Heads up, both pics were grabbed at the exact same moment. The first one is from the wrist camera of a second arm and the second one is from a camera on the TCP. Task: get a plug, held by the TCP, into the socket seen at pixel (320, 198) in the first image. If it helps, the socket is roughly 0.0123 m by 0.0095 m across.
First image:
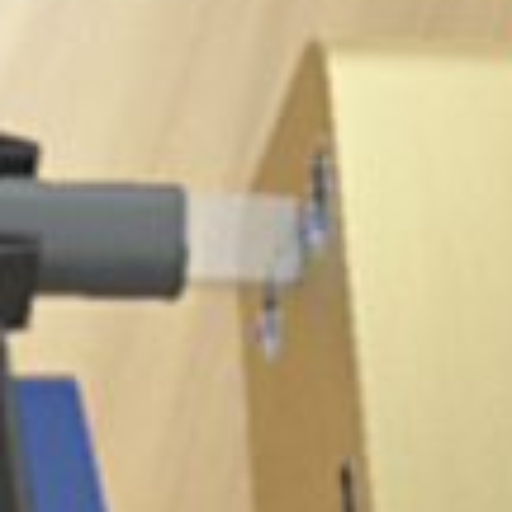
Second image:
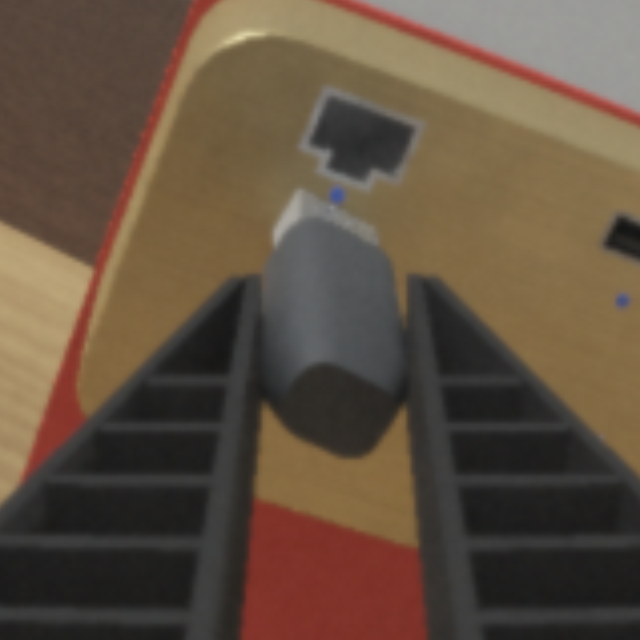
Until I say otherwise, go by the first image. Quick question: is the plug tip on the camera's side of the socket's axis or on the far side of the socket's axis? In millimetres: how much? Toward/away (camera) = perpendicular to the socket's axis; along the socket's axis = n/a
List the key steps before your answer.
The first image: tip at (296, 246), socket at (320, 198)
The second image: tip at (325, 227), socket at (362, 135)
Let g be the gap along the axis, d the offset away from the first image's camera, and s the offset downward in the first image
s ≈ 6.3 mm
In the first image it looks 2.9 mm out along the axis: 0.98 g + 0.22 d = 2.9
In the second image it looks -7.6 mm across the axis (right is positive): -0.89 d + 0.46 s = -7.6
Solving: g = 0.3 mm, d = 11.8 mm
Answer: 11.8 mm to the far side

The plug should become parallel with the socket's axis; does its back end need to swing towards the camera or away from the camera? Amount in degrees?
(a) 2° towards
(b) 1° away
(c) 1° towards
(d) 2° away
a

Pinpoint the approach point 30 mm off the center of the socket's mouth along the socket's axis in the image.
(83, 190)

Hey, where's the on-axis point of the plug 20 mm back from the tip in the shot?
(144, 241)

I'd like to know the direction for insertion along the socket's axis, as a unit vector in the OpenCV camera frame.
[1.00, 0.03, -0.02]

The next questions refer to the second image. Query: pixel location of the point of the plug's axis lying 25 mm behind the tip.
(330, 306)

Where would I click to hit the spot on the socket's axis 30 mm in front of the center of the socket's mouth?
(380, 213)

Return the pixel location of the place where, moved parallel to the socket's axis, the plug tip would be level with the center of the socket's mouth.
(325, 227)

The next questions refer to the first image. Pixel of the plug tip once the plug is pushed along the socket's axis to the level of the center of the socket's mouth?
(299, 246)
